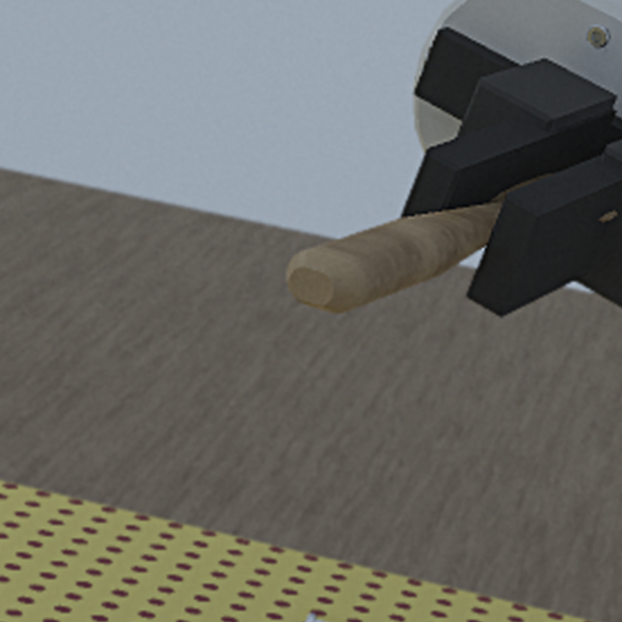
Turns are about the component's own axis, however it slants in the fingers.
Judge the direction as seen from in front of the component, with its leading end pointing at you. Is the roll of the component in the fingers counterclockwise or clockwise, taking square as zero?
Counterclockwise

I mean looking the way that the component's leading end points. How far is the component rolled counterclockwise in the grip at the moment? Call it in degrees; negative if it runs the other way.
-14
